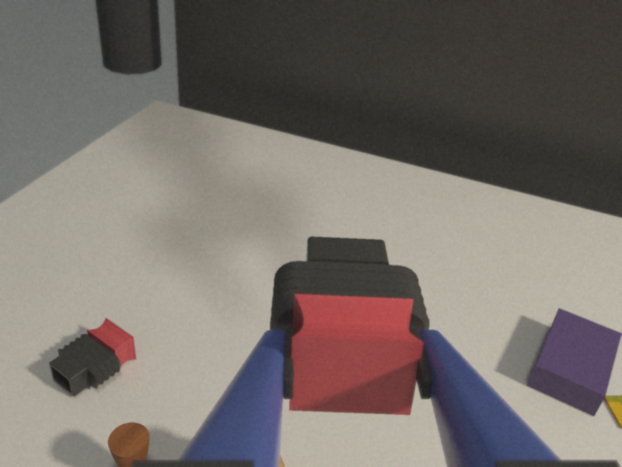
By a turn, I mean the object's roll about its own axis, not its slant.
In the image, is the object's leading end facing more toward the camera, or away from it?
Away

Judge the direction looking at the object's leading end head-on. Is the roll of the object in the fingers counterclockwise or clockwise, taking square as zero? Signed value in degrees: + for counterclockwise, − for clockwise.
3

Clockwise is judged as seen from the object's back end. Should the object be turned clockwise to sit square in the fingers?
No

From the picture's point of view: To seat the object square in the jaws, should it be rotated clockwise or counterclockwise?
Counterclockwise
